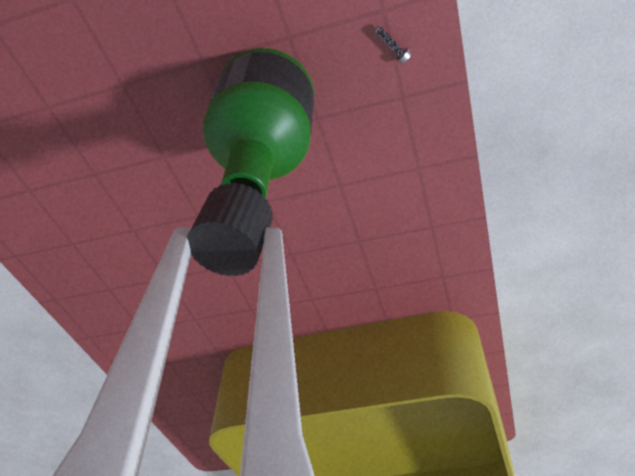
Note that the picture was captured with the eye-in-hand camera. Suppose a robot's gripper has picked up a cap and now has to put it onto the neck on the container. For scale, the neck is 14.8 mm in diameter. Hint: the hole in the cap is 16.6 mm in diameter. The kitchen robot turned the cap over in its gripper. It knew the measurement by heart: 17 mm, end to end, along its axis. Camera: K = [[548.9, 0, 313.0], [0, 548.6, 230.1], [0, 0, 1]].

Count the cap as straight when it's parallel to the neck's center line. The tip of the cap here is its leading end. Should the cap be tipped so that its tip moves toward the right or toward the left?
Its tip should move toward the left.
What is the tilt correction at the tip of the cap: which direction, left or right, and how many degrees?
Left, 7.0°
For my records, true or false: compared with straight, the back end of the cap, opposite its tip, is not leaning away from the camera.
False
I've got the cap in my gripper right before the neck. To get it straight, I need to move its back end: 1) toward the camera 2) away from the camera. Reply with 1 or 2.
1
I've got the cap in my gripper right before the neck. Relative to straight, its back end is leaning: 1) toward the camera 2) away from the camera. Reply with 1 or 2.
2
